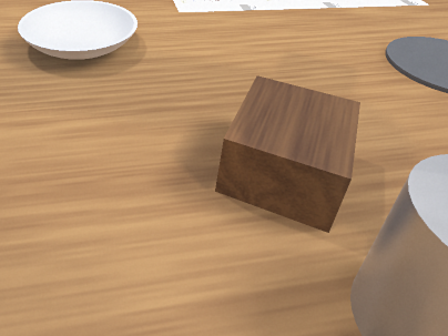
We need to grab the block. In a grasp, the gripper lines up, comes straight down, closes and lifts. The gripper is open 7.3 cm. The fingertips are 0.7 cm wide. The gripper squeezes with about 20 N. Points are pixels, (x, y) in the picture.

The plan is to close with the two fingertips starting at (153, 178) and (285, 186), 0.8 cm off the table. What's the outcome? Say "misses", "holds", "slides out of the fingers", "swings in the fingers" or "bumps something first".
bumps something first
